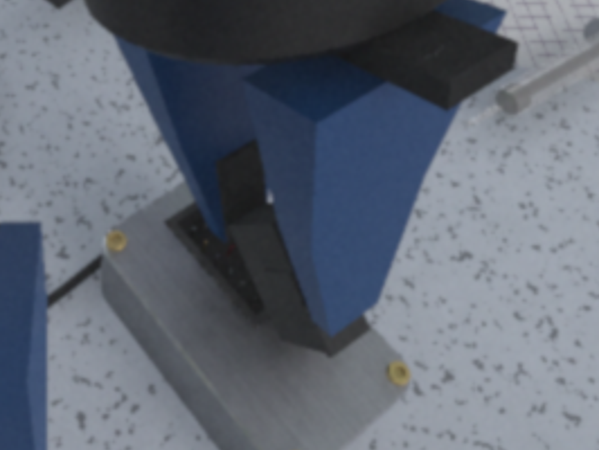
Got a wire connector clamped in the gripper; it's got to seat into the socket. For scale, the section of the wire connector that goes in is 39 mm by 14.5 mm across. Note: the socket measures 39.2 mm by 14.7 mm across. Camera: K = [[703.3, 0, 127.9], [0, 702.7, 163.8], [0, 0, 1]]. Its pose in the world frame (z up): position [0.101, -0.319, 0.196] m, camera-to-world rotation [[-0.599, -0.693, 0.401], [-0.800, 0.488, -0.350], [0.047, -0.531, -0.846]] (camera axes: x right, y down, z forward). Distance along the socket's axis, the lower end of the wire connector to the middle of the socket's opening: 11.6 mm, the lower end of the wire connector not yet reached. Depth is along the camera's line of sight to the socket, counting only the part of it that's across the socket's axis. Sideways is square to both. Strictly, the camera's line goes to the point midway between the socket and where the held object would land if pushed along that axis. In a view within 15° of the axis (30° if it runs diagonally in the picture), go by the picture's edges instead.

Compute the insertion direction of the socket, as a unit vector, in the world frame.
[0.00, 0.00, -1.00]
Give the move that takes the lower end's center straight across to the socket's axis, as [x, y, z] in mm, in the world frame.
[13.9, 1.2, 0.0]
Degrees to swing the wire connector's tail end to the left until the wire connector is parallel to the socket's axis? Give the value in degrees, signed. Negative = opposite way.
30
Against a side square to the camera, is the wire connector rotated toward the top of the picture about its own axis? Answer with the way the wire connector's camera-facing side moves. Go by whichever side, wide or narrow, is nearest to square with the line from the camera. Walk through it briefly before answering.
Across its lower end, its midline runs from (245, 213) to (298, 327)
Square to the camera, that would run from (278, 206) to (265, 337)
So it's rolled about 35° toward the bottom of the picture
Answer: no
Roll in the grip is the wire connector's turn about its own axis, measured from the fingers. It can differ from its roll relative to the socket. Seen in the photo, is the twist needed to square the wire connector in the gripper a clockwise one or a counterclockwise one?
It's a clockwise twist.
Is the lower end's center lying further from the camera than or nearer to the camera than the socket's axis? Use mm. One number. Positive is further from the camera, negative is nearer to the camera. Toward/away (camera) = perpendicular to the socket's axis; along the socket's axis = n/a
-4.8
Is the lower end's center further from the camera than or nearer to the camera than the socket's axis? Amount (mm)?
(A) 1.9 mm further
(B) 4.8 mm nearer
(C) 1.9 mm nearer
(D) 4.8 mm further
B
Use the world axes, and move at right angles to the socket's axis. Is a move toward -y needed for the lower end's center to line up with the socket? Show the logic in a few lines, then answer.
Move to the right ≈ -13.1 mm, along [-0.90, -0.43, 0.00]
Move further from the camera ≈ 4.8 mm, along [0.43, -0.90, 0.00]
y: -13.1 × -0.43 + 4.8 × -0.9 = 1.3 mm
Answer: no
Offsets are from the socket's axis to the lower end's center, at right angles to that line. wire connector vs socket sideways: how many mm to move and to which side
13.1 mm, left
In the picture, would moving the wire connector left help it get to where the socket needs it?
Yes
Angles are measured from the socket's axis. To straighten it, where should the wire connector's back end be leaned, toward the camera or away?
It should be leaned away from the camera.
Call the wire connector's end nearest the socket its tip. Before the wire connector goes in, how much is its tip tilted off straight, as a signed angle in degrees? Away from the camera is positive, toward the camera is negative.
+15°
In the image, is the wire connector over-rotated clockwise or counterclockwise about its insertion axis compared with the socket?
clockwise
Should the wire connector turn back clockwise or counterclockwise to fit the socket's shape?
counterclockwise
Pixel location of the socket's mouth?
(231, 255)
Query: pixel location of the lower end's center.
(272, 271)
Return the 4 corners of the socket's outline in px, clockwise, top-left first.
(175, 222), (209, 199), (290, 289), (256, 315)
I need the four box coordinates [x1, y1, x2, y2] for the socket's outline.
[175, 199, 290, 315]
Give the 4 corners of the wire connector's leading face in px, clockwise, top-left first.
(226, 224), (264, 202), (315, 315), (280, 340)
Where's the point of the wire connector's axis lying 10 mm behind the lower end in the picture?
(291, 273)
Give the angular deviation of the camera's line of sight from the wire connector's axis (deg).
33°
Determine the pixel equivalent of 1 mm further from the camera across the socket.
2.8
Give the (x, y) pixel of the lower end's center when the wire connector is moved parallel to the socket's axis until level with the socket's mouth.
(264, 285)
